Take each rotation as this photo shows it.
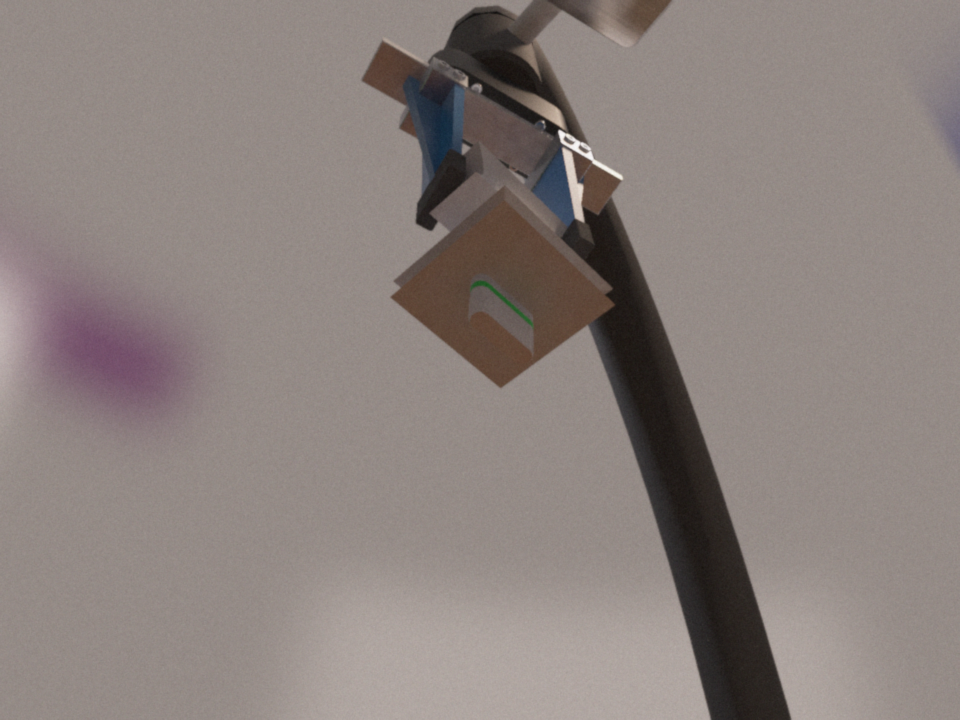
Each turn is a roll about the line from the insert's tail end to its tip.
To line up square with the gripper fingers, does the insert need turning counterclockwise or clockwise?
counterclockwise
